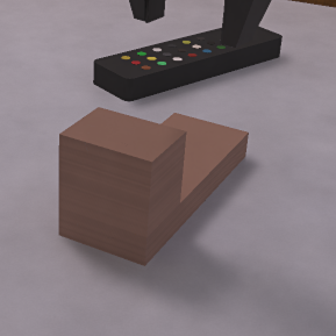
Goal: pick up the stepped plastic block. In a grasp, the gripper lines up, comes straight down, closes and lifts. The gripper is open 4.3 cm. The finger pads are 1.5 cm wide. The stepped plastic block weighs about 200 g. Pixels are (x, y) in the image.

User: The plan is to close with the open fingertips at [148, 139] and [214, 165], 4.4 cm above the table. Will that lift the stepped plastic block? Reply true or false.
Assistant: false
